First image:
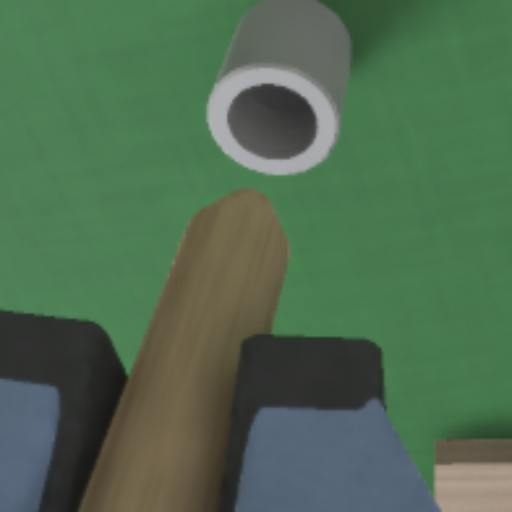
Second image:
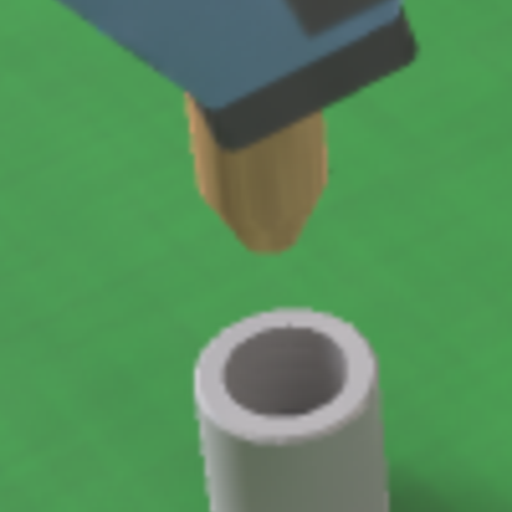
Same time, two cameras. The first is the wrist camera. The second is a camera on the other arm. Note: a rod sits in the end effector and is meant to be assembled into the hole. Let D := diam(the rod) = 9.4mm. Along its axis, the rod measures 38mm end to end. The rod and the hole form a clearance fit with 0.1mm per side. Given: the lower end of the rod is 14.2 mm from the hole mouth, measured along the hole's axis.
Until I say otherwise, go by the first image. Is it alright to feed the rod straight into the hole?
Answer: Yes. It's lined up and straight, so slide it straight in.
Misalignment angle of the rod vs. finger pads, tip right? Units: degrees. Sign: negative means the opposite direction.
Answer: 2.3
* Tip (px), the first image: (249, 206)
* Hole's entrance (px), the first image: (272, 122)
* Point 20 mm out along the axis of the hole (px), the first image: (239, 245)
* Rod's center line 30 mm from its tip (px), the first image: (170, 460)
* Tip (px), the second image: (270, 234)
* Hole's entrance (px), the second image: (285, 371)
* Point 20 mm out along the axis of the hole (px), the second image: (265, 174)
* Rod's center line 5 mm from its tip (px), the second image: (264, 182)
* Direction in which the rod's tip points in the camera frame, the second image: [0.07, 0.78, 0.63]
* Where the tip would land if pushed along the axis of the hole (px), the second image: (284, 371)
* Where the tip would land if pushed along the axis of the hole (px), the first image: (271, 123)
